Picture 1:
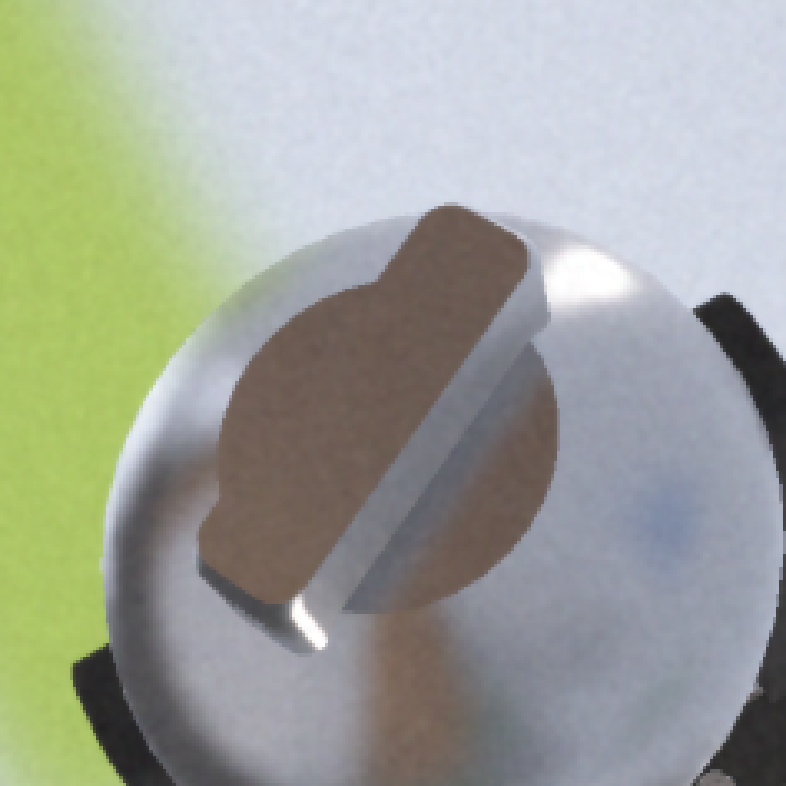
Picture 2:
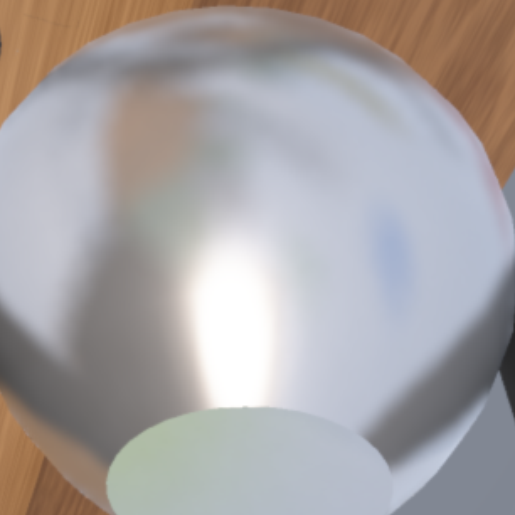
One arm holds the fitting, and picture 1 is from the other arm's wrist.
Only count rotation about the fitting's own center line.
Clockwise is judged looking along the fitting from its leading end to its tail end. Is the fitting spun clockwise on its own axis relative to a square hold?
no

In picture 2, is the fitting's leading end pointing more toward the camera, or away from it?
away
